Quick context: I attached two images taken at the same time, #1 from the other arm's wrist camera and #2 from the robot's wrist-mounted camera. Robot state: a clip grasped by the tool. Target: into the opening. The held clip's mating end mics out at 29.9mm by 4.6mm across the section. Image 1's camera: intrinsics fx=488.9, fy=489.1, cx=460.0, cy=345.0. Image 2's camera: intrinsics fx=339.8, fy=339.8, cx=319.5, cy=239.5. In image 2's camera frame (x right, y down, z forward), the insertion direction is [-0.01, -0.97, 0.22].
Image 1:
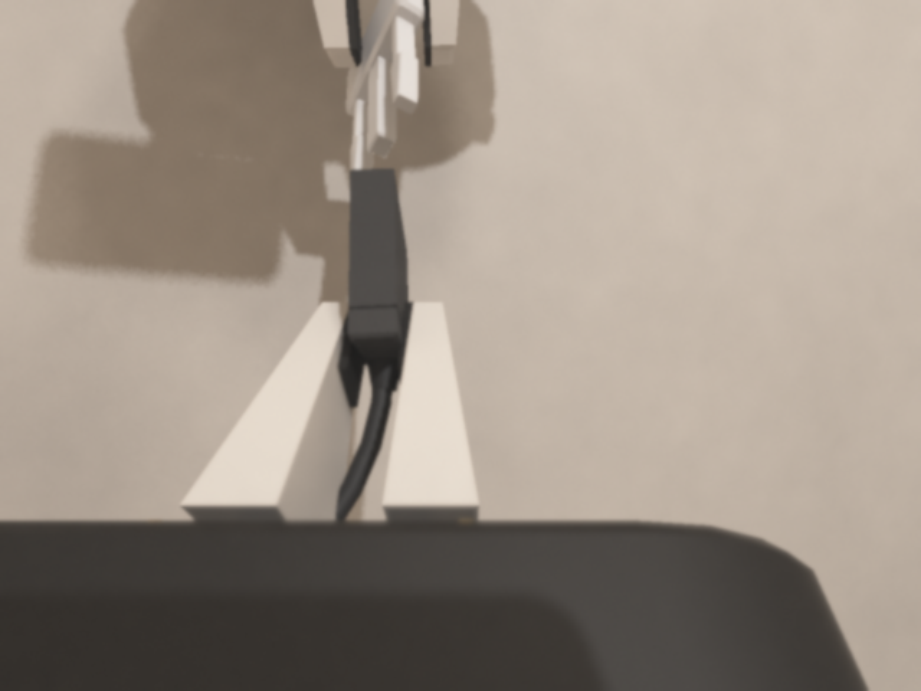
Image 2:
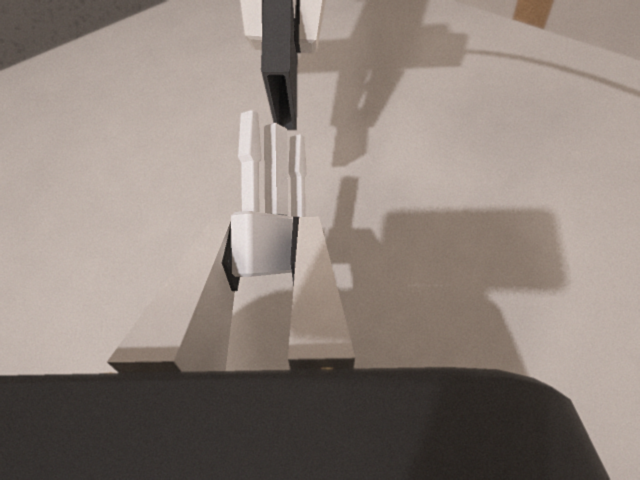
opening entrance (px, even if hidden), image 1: (382, 215)
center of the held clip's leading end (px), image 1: (381, 146)
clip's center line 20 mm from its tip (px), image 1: (381, 91)
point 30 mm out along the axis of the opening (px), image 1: (381, 111)
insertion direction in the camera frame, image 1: [0.06, 0.95, -0.31]
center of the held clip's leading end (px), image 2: (275, 126)
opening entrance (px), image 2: (281, 105)
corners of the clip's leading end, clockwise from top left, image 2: (239, 113), (251, 110), (304, 136), (294, 139)
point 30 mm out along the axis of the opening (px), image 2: (279, 185)
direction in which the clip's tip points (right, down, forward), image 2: [-0.02, -1.00, 0.04]
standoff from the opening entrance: 12.9 mm
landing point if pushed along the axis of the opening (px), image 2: (276, 91)
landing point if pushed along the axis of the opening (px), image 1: (382, 195)
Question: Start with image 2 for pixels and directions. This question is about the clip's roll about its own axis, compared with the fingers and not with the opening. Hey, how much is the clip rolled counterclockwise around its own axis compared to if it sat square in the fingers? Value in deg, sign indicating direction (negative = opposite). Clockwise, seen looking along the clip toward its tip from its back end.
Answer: 31
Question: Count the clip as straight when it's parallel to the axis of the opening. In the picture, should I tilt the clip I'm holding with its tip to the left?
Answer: No
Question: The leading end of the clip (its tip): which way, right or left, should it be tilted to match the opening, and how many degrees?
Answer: Right, 2°
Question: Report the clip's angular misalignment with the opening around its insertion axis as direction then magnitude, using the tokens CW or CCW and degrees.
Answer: CCW 31
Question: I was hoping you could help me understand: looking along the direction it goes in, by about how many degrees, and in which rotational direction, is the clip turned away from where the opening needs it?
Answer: 31° counterclockwise
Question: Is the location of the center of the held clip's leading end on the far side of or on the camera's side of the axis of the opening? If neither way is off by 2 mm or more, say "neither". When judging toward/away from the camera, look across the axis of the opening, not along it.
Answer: camera's side
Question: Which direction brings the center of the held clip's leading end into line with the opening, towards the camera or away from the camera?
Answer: away
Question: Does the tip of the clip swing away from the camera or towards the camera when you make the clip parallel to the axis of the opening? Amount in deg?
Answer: 11° away
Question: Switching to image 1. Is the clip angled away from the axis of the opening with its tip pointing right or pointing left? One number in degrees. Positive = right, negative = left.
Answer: -1
